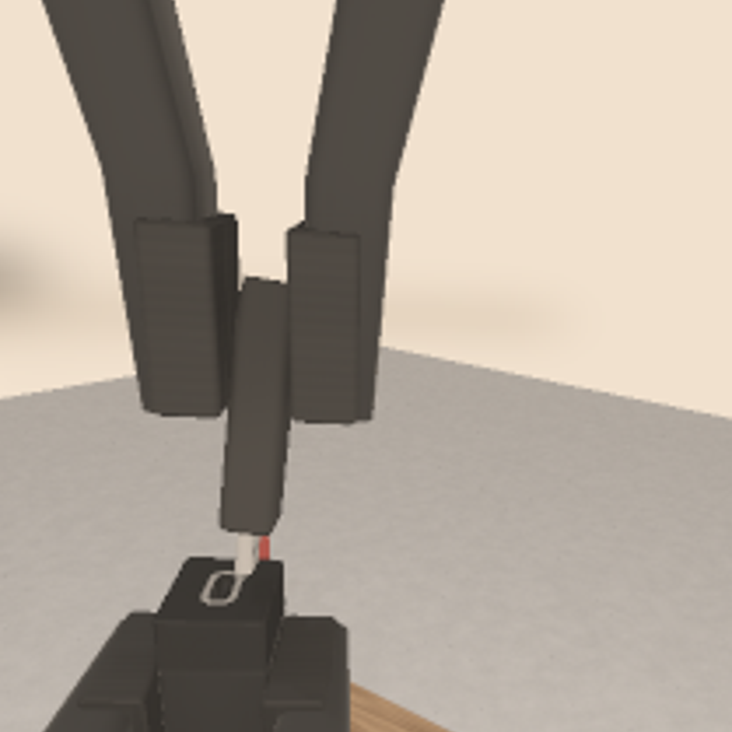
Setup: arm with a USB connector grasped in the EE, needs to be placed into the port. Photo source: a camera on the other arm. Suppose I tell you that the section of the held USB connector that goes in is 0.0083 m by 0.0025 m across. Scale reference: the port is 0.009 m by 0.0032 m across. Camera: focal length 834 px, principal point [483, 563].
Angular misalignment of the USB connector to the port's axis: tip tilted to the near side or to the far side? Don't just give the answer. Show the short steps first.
If it were straight, the USB connector would be seen about 64° from end-on
It's seen about 71° from end-on
Its tail end leans 71 - 64 = 7° to the far side, so its tip points to the near side
So: Near side
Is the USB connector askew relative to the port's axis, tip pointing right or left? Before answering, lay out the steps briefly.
Tip at [246, 567]
30 mm back along its center line: [265, 366]
If it were straight, that would be at [236, 368]
The difference has a component of 30.0 px right
At about 7.51 px/mm, that's 30.0 / 7.51 = 4.0 mm
Its tail end leans asin(4.0 / 30) = 8° that way, so its tip points left
So: Left
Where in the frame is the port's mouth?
[222, 587]
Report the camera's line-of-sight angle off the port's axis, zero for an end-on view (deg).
63°
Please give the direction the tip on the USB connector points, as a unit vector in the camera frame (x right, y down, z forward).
[-0.17, 0.94, 0.29]
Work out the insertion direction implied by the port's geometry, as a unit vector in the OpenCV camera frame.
[-0.07, 0.90, 0.43]
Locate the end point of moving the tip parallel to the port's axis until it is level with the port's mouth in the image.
[247, 588]
